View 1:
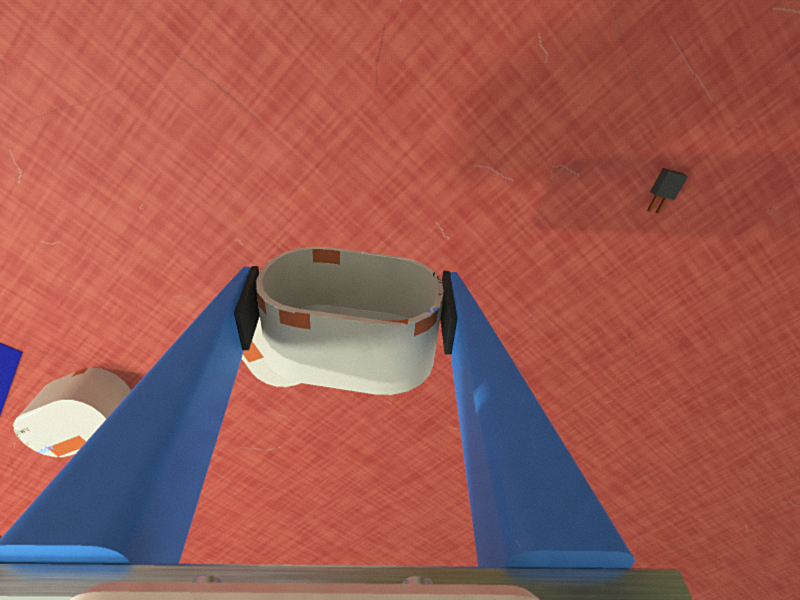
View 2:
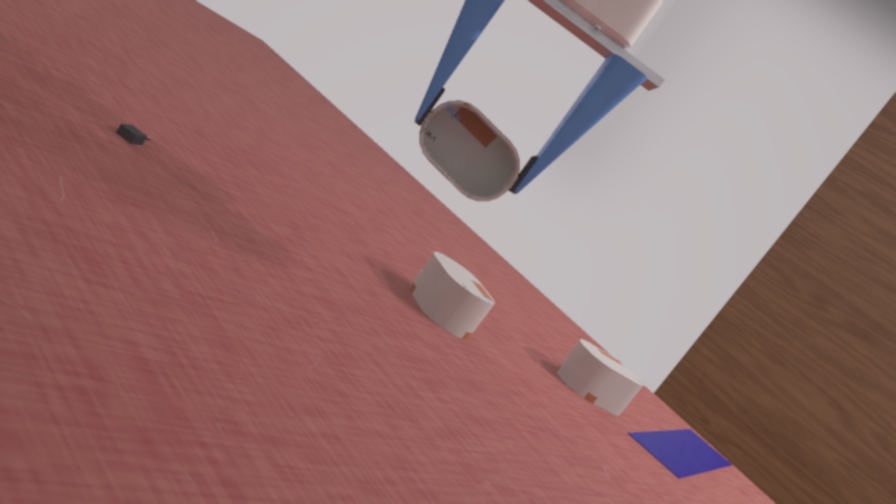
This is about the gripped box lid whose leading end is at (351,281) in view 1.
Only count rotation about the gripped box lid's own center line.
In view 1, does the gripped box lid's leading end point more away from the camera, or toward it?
toward
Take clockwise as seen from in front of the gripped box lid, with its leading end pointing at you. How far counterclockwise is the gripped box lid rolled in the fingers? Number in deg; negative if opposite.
-9
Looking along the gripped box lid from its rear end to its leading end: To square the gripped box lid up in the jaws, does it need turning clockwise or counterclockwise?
clockwise
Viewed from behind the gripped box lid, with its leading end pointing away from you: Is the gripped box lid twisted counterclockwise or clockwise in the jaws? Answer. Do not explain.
counterclockwise
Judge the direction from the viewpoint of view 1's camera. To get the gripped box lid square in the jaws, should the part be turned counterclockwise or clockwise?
counterclockwise
